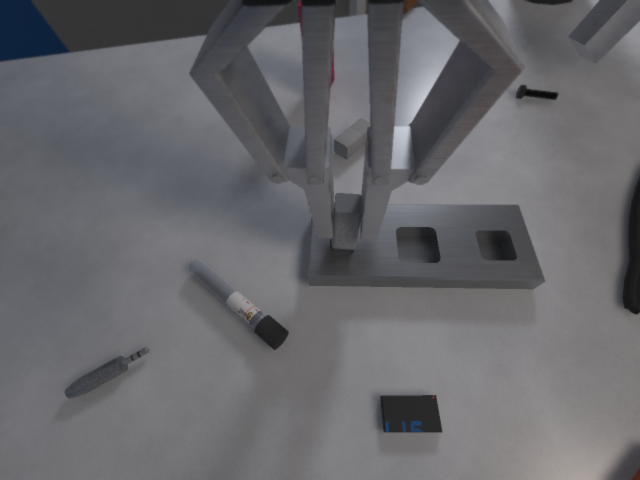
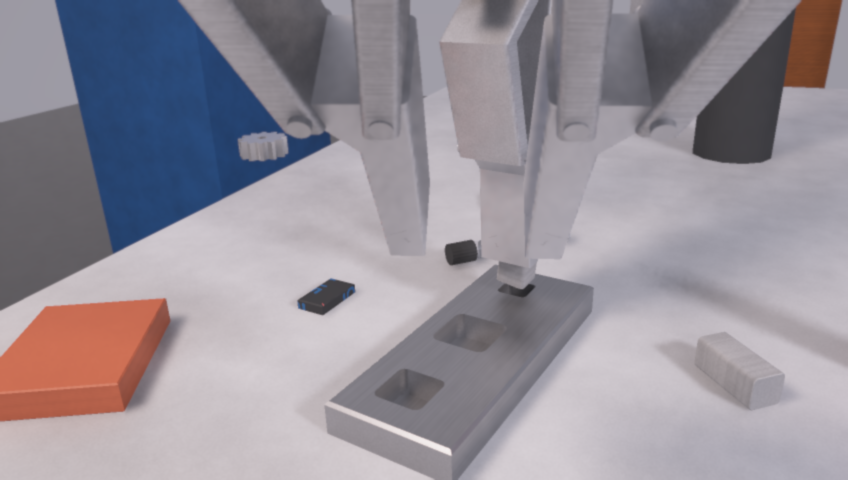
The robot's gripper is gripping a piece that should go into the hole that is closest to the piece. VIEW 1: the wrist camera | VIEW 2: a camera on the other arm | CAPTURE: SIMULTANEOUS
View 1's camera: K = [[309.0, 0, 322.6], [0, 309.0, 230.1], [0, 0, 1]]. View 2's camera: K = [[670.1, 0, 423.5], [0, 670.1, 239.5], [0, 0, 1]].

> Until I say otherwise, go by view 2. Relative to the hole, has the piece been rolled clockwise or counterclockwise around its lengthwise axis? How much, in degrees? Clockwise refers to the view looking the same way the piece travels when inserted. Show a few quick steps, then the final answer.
Across its tip, its midline runs from (502, 272) to (529, 283)
Matched to the hole, that would run from (502, 273) to (529, 283)
So it's rolled about 1° clockwise
Answer: Clockwise, 1°
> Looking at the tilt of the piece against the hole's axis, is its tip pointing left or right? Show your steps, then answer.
Tip at (515, 278)
10 mm back along its center line: (518, 259)
If it were straight, that would be at (516, 258)
The difference has a component of 2.1 px right
At about 2.22 px/mm, that's 2.1 / 2.22 = 0.9 mm
Its top leans asin(0.9 / 10) = 5° that way, so its tip points left
Answer: Left
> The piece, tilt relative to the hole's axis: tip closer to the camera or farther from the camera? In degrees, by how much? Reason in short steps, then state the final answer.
If it were straight, the piece would be seen about 64° from end-on
It's seen about 56° from end-on
Its top leans 64 - 56 = 8° closer to the camera, so its tip points farther from the camera
Answer: Farther, 8°
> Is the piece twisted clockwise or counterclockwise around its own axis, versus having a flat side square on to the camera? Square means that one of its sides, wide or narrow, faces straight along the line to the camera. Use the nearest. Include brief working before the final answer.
Across its tip, its midline runs from (502, 272) to (529, 283)
Square to the camera, that would run from (500, 275) to (530, 280)
So it's rolled about 22° clockwise
Answer: Clockwise
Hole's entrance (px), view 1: (341, 243)
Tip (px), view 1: (343, 239)
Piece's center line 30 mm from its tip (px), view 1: (348, 204)
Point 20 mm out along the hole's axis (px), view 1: (341, 226)
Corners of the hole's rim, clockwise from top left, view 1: (330, 233), (353, 233), (353, 254), (329, 254)
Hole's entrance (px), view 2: (516, 288)
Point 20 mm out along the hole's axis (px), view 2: (517, 249)
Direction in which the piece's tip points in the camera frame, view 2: [-0.04, 0.86, 0.52]
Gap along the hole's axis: 5.7 mm
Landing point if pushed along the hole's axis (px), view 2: (515, 289)
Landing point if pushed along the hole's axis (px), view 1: (343, 244)
